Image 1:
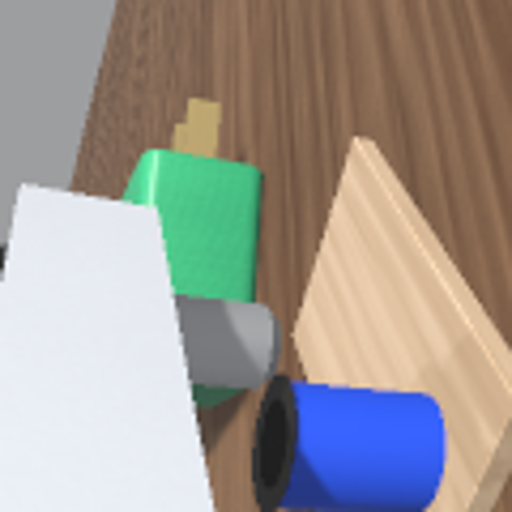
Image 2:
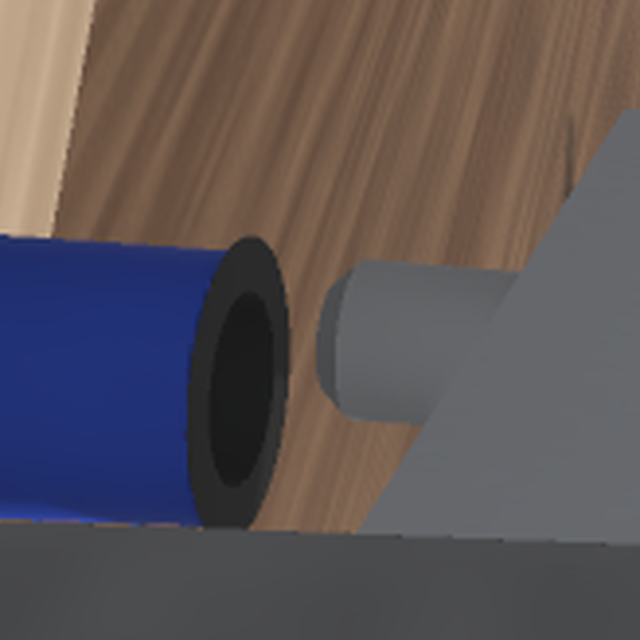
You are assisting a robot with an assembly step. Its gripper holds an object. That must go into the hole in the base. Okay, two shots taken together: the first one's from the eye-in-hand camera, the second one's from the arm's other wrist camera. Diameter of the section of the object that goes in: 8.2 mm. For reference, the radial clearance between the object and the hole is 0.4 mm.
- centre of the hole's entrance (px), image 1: (273, 443)
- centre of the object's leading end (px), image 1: (272, 348)
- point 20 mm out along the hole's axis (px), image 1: (61, 418)
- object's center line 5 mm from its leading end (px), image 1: (220, 343)
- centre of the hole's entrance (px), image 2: (242, 389)
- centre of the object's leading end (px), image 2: (333, 337)
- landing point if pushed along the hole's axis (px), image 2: (302, 335)
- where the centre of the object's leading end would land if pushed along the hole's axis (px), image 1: (286, 349)
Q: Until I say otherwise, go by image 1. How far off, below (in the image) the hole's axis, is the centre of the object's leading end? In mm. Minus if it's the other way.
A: -9.1
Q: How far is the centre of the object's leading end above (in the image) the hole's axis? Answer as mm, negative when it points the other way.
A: 9.1
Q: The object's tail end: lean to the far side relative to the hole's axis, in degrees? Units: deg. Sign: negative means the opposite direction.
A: 0
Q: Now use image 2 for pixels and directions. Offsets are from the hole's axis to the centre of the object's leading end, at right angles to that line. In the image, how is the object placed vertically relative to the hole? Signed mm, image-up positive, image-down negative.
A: +2.7 mm
